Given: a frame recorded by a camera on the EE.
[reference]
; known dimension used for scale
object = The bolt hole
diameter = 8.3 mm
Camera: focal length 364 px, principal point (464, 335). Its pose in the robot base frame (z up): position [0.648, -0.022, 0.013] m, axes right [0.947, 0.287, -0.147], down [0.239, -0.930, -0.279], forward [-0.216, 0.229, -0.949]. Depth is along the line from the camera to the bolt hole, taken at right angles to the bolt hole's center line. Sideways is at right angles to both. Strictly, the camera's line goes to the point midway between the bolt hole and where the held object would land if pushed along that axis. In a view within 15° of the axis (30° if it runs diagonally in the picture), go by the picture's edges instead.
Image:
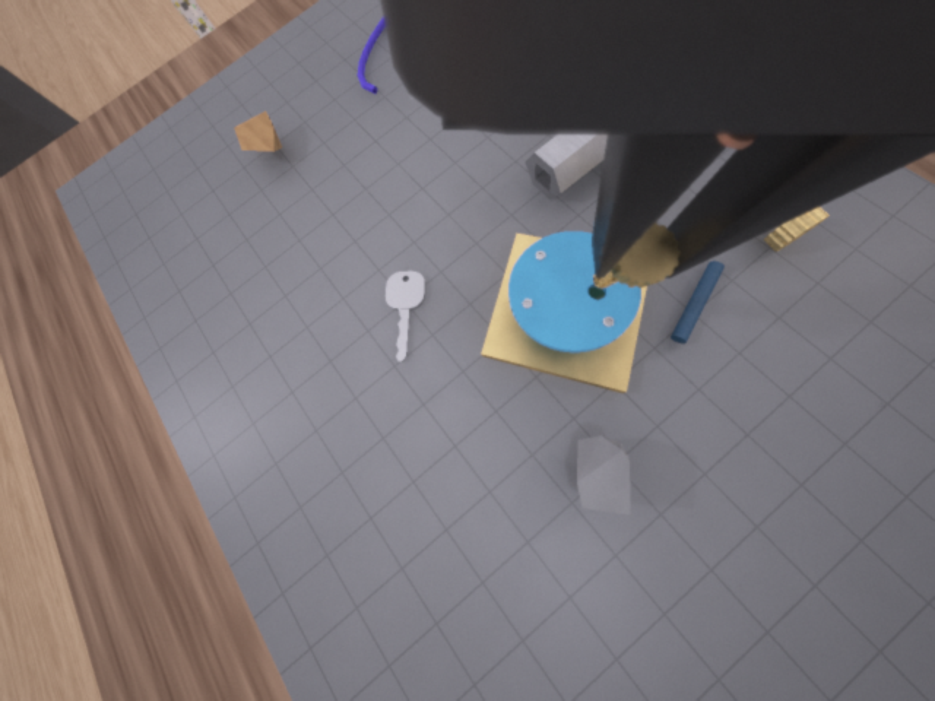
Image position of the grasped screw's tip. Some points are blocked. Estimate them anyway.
(602, 279)

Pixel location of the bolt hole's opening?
(597, 290)

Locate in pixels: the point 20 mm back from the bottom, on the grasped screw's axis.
(620, 268)

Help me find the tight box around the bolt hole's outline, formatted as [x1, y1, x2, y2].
[588, 282, 606, 299]

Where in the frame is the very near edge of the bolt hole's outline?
(593, 298)

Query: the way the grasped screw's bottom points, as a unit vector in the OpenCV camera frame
[0.05, 0.04, 1.00]

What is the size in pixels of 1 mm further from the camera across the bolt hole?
2.0

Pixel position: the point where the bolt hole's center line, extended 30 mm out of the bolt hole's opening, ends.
(613, 259)

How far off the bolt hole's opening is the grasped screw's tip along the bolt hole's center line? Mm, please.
18 mm

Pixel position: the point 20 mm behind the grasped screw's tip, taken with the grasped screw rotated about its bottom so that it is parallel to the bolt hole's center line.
(613, 255)

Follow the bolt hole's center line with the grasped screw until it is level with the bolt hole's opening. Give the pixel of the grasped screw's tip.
(593, 295)

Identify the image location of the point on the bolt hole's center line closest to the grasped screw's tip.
(606, 273)

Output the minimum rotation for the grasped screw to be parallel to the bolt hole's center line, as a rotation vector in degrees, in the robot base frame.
[-12, -9, 0]

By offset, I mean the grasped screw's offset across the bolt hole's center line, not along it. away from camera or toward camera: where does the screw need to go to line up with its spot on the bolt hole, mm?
away from camera, 3 mm

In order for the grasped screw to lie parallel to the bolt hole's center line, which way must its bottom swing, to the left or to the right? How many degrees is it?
11.7° right

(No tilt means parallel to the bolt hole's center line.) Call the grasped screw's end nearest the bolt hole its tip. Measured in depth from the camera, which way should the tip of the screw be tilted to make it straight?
Toward the camera

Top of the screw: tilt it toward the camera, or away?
Away

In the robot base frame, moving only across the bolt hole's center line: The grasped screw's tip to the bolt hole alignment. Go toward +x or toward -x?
+x
